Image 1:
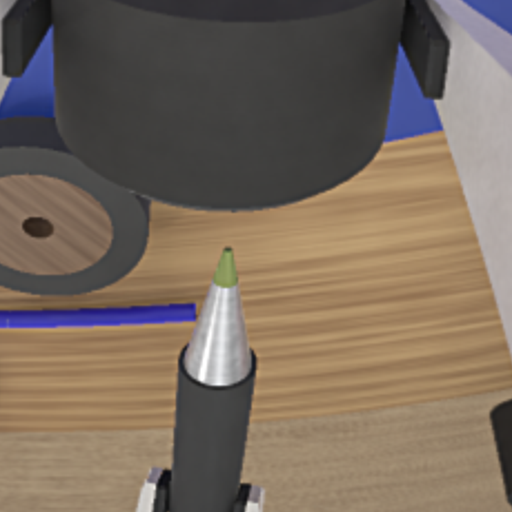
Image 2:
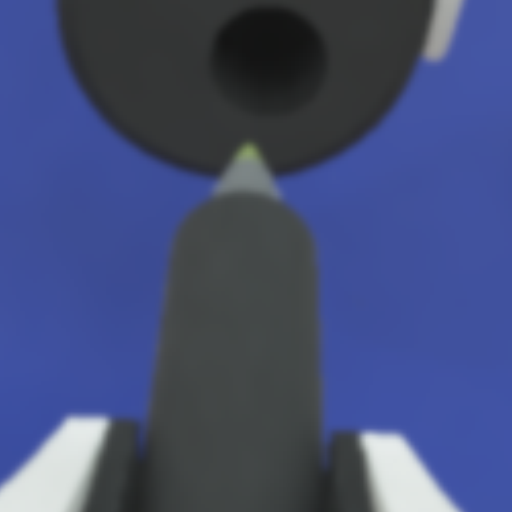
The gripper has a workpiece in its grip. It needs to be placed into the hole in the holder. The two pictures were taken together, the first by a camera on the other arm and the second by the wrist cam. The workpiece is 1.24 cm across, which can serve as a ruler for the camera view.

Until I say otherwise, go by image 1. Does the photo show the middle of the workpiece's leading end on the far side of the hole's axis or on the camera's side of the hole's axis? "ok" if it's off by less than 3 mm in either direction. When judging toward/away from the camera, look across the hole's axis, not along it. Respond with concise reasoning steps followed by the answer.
Image 1: leading end at [228, 249], hole at [252, 106]
Image 2: leading end at [248, 151], hole at [268, 62]
Let g be the gap along the axis, d the offset away from image 1's camera, and s the offset to the right in image 1
s ≈ -1.7 mm
In image 1 it looks 20.9 mm out along the axis: 0.85 g - 0.52 d = 20.9
In image 2 it looks 8.6 mm out along the axis: 0.33 g + 0.93 d + 0.15 s = 8.6
Solving: g = 25.0 mm, d = 0.7 mm
Final answer: ok
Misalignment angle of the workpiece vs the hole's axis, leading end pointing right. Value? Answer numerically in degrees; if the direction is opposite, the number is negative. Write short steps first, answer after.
Leading end at [228, 249]
50 mm back along its center line: [208, 457]
If it were straight, that would be at [208, 457]
The difference has a component of 0.0 px right
At about 5.75 px/mm, that's 0.0 / 5.75 = 0.0 mm
Its back end leans asin(0.0 / 50) = 0° that way
Final answer: 0
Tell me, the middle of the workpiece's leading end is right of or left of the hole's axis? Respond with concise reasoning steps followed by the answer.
Leading end at [228, 249], hole at [252, 106]
Gap along the axis ≈ 25.0 mm
Pushed straight in, it lands at [239, 102]
Its miss has a component of 13.3 px left
Scale that way ≈ 7.78 px/mm
Offset = 13.3 / 7.78 = 1.7 mm
Final answer: Left
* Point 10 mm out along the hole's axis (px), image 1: [247, 169]
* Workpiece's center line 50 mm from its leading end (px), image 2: [235, 420]
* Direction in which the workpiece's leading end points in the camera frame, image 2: [0.14, -0.46, 0.88]
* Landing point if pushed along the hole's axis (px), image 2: [251, 66]
